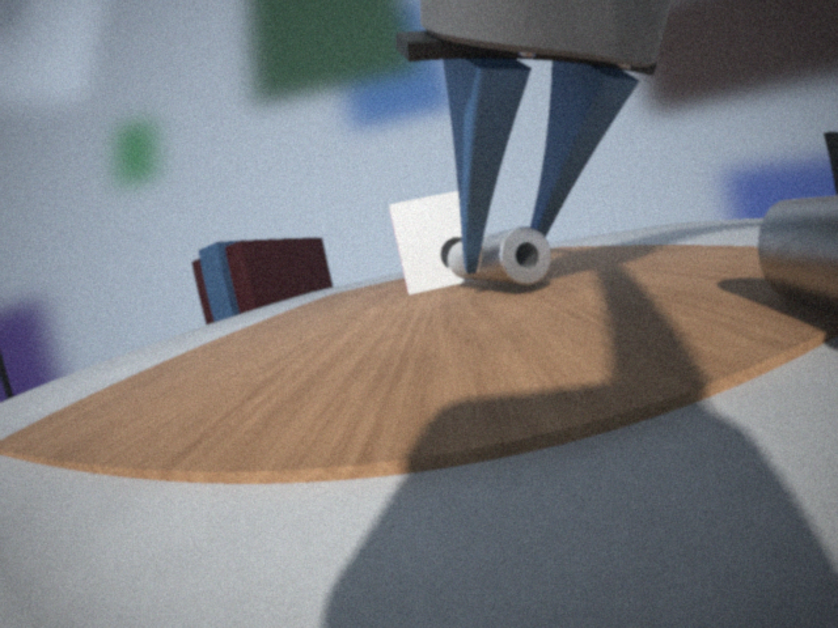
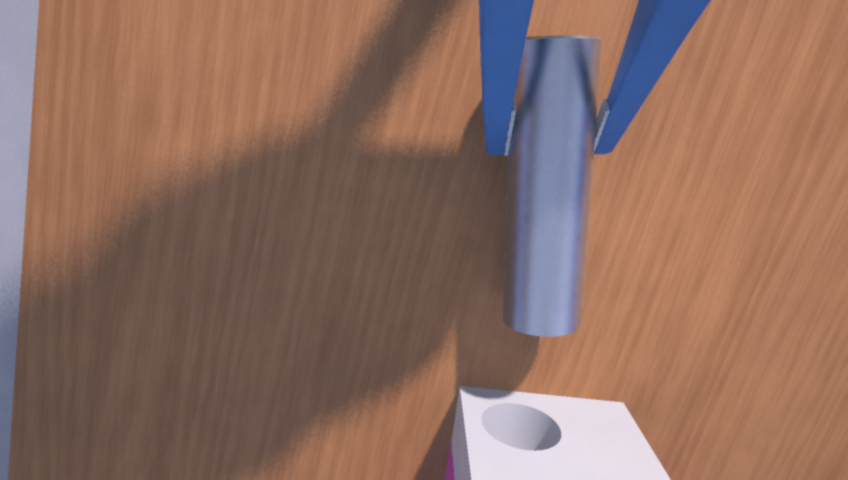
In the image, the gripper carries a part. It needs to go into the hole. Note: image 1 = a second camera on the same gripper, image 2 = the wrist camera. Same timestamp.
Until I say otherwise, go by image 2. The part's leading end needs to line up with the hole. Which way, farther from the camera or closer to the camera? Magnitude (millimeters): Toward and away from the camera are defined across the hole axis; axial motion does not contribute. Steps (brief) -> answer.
Tip at (541, 320), hole at (521, 425)
Gap along the axis ≈ 35.4 mm
Pushed straight in, it lands at (522, 418)
Its miss has a component of 7.2 px farther from the camera
Scale that way ≈ 1.66 px/mm
Offset = 7.2 / 1.66 = 4.3 mm
=> Closer, 4.3 mm
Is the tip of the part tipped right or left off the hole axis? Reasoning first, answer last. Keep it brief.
Tip at (541, 320)
50 mm back along its center line: (549, 160)
If it were straight, that would be at (570, 161)
The difference has a component of 20.9 px left
At about 3.53 px/mm, that's 20.9 / 3.53 = 5.9 mm
Its back end leans asin(5.9 / 50) = 7° that way, so its tip points right
=> Right
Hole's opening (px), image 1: (457, 254)
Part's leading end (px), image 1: (466, 259)
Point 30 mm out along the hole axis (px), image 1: (465, 253)
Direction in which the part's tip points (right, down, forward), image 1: [-0.19, -0.13, 0.97]
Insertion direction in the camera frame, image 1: [-0.07, -0.15, 0.99]
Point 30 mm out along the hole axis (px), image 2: (536, 341)
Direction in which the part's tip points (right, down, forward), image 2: [0.00, 0.96, 0.27]
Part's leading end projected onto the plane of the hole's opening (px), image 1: (457, 260)
